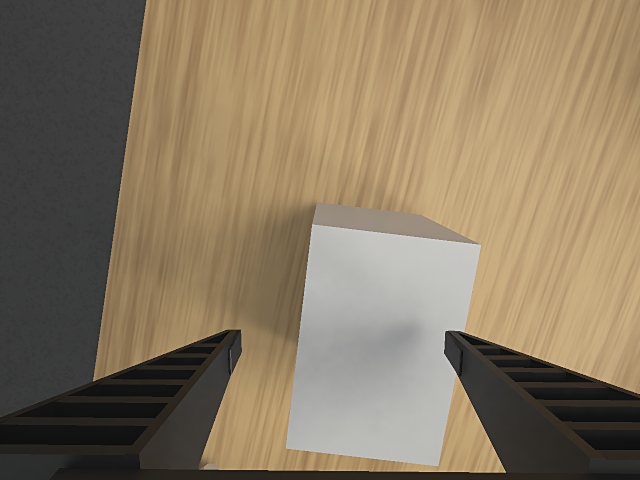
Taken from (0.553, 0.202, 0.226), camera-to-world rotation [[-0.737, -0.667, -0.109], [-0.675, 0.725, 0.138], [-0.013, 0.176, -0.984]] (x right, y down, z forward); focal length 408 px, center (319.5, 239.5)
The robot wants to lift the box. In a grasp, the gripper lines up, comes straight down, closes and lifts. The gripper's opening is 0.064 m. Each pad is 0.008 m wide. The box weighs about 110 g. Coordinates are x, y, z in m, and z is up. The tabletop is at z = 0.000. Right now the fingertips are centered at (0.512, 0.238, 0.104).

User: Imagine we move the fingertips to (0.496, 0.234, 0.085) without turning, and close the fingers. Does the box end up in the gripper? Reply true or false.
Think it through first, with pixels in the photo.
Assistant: Open fingertips: (291, 338) and (467, 339)
Their height above the table: 0.085 m
Way in: clear.
The fingers overlap it by 0.004 m from their tips.
Width at the pads: 0.058 m
Once gripped, the pads press on it about 5° from head-on.
Weight: about 110 g
Center of mass: (366, 309), 0.004 m horizontally from the middle of where it's gripped
The pads can hold that.
Answer: true

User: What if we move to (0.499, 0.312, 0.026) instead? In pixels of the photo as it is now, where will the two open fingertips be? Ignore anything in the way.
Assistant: (200, 389) and (320, 390)

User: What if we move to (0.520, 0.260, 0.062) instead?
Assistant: (214, 322) and (365, 322)

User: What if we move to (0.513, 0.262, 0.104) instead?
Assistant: (192, 389) and (390, 390)

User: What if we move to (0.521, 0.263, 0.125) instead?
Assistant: (142, 414) and (376, 416)

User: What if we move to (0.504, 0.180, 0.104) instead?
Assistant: (388, 222) and (604, 222)

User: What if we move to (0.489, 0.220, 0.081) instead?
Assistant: (332, 320) and (505, 321)

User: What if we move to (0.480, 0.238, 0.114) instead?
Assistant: (314, 421) and (527, 422)

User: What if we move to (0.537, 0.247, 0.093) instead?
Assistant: (176, 296) and (364, 296)
